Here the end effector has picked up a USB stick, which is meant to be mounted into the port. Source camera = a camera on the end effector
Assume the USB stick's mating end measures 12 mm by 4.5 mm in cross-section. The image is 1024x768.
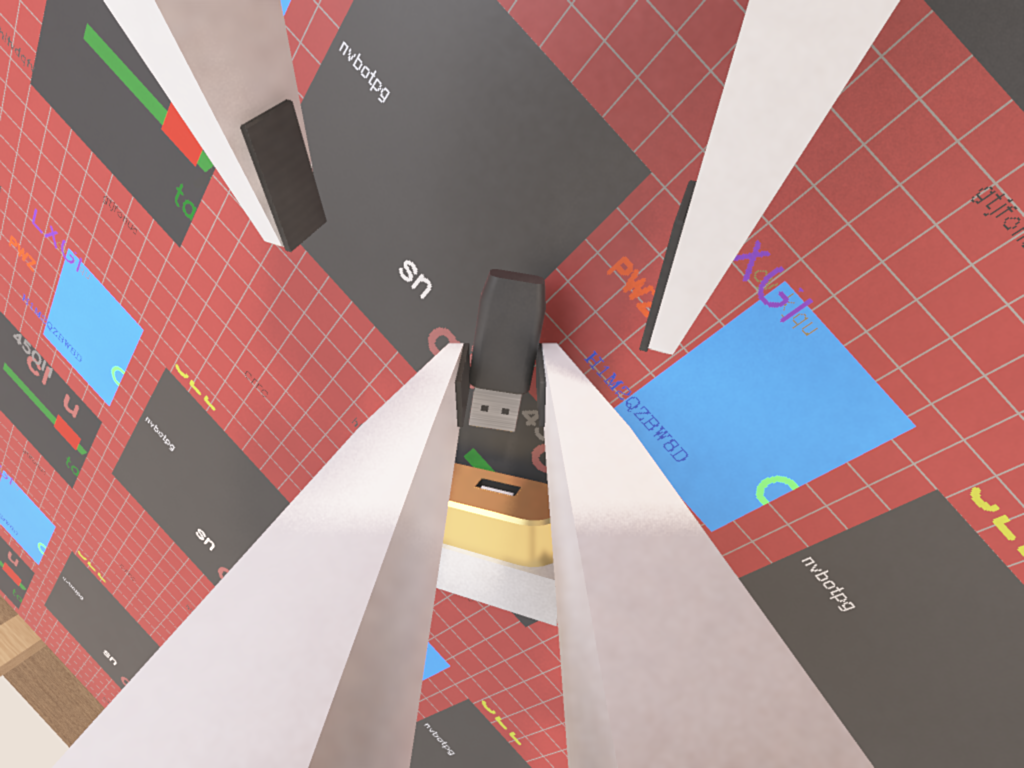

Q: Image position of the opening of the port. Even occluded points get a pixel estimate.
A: (498, 486)

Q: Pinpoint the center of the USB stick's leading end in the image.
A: (492, 424)

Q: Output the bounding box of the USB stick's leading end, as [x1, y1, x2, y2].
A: [468, 417, 514, 432]

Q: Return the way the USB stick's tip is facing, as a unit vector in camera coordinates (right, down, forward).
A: [-0.17, 0.89, 0.42]

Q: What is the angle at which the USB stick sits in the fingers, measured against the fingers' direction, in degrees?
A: 90

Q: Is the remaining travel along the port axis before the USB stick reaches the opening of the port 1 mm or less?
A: No

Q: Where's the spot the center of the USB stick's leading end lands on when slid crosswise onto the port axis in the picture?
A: (497, 419)

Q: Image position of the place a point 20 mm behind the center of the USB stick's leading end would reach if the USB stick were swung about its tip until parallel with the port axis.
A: (491, 352)

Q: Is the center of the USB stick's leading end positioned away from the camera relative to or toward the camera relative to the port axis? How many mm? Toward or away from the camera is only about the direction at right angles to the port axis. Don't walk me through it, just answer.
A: 3.0 mm toward

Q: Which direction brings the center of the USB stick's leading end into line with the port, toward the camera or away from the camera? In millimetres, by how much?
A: 3.0 mm away

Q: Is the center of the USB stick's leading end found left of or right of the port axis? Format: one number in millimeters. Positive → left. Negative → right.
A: 1.4

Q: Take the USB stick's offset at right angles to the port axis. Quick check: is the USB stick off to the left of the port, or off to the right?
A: It's off to the left.

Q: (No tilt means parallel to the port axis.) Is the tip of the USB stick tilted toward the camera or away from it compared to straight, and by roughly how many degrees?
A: Away from the camera, 4°

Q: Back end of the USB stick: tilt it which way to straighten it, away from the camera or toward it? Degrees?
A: Away from the camera, 4°

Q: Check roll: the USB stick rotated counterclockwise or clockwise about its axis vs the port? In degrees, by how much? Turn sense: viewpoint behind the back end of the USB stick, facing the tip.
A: 22° counterclockwise

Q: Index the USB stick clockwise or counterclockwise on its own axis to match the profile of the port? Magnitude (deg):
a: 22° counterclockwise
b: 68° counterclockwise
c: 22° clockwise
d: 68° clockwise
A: c

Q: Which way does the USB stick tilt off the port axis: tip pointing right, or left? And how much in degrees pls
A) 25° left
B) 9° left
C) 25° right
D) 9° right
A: B

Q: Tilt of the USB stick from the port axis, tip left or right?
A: Left

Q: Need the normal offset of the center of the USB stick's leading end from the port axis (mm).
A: 3.3
